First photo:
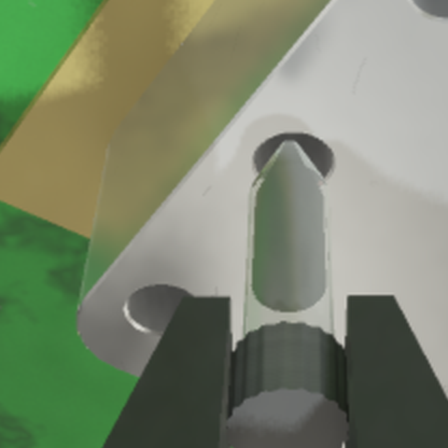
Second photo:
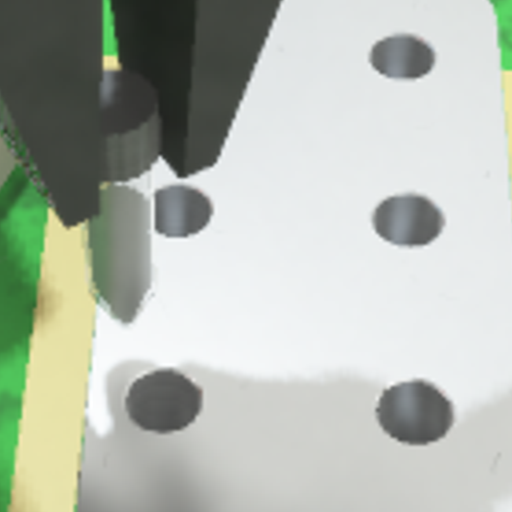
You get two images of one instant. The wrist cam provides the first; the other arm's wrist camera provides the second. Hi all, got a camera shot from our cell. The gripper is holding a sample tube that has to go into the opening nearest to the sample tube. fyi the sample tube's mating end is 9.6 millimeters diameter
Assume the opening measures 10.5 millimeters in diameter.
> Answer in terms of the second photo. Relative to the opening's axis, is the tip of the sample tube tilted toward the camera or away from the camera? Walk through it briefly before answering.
If it were straight, the sample tube would be seen about 37° from end-on
It's seen about 40° from end-on
Its back end leans 40 - 37 = 3° away from the camera, so its tip points toward the camera
So: Toward
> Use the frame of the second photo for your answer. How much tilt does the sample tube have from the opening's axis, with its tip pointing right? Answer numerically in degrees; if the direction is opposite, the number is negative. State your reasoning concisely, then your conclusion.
Tip at (126, 323)
30 mm back along its center line: (114, 169)
If it were straight, that would be at (120, 176)
The difference has a component of 5.9 px left
At about 7.96 px/mm, that's 5.9 / 7.96 = 0.7 mm
Its back end leans asin(0.7 / 30) = 1° that way, so its tip points right
So: 1
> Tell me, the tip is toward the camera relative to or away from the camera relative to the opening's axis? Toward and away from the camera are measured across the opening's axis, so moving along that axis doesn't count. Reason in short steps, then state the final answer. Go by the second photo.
The second photo: tip at (126, 323), opening at (163, 399)
The first photo: tip at (289, 148), opening at (293, 163)
Let g be the gap along the axis, d the offset away from the second photo's camera, and s the offset to the right in the second photo
s ≈ -4.9 mm
In the second photo it looks 10.6 mm out along the axis: 0.57 g + 0.82 d + 0.01 s = 10.6
In the first photo it looks -1.9 mm out along the axis: 0.69 g - 0.64 d + 0.34 s = -1.9
Solving: g = 7.1 mm, d = 8.0 mm
So: Away
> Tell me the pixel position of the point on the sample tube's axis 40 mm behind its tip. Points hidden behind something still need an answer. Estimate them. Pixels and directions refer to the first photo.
(288, 417)
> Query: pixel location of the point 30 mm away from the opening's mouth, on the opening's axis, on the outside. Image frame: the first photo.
(293, 347)
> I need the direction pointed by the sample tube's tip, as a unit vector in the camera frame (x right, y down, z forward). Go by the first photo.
[-0.03, -0.51, 0.86]
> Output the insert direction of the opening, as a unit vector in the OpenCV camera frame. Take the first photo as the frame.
[-0.03, -0.55, 0.83]
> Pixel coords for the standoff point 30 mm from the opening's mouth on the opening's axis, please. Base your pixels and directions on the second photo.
(161, 261)
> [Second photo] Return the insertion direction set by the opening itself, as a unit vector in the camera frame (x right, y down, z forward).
[0.01, 0.61, 0.79]
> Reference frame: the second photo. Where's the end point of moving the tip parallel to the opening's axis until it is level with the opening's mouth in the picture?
(127, 353)
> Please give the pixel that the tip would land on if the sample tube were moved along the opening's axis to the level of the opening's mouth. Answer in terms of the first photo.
(289, 110)
